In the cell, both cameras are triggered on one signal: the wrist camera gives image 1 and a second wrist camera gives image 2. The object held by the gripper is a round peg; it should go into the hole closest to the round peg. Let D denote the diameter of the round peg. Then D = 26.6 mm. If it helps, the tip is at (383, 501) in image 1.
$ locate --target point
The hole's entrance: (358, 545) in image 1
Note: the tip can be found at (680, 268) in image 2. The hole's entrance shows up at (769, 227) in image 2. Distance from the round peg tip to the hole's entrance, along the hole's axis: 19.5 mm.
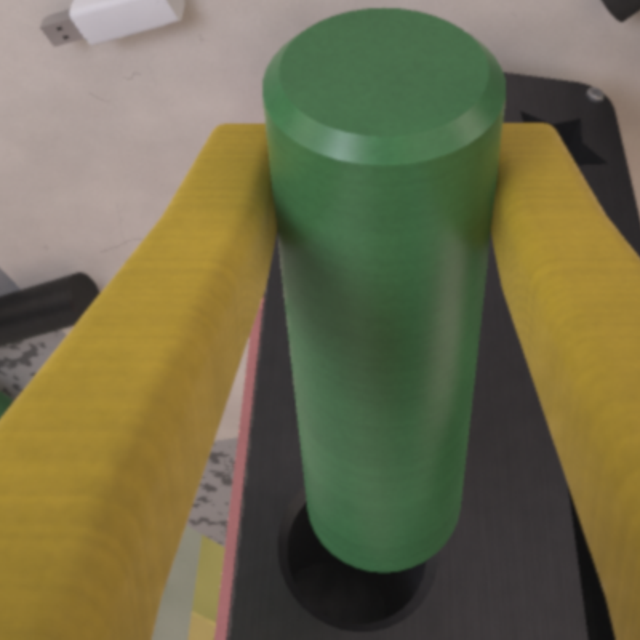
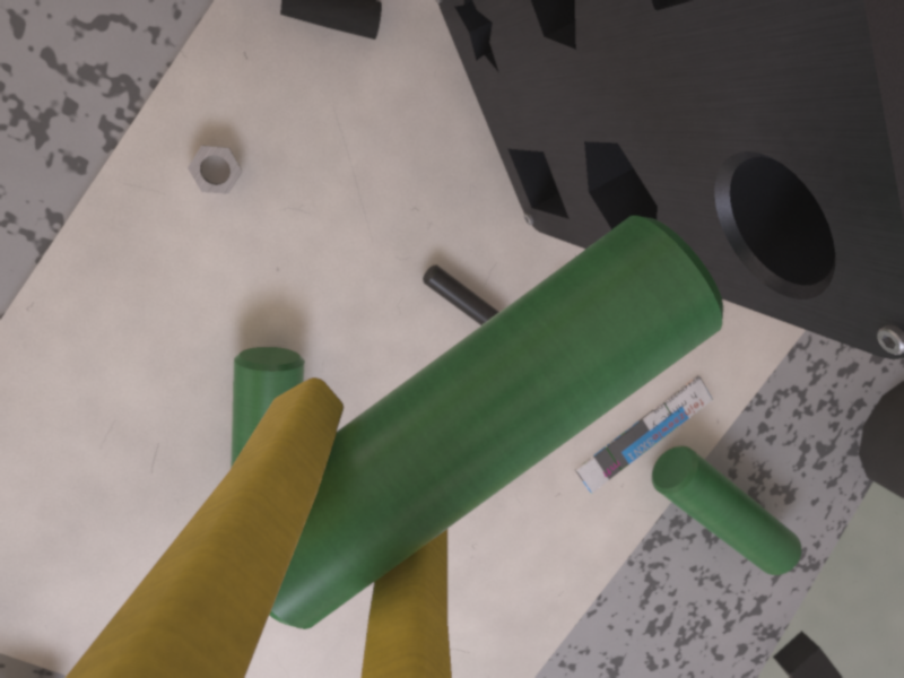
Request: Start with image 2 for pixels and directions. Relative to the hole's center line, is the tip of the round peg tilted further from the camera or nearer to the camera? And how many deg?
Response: Nearer, 7.4 deg
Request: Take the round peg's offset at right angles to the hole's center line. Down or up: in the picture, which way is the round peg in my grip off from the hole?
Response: up
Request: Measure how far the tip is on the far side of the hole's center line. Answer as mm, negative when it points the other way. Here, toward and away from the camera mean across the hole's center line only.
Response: -1
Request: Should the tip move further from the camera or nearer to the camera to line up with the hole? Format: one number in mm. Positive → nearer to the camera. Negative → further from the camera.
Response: -1
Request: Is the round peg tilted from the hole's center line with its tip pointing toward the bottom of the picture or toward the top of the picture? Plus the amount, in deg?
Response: Up, 6.9 deg
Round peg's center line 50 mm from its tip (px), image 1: (383, 326)
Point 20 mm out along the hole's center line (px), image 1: (375, 500)
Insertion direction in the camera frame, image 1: [-0.17, 0.68, 0.72]
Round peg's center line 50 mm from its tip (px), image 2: (463, 427)
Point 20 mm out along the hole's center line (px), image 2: (681, 277)
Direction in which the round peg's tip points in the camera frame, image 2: [0.81, -0.59, -0.01]
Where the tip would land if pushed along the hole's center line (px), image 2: (767, 220)
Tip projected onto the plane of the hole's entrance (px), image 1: (366, 545)
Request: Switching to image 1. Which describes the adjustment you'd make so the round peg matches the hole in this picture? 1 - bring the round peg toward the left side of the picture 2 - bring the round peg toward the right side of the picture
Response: 1
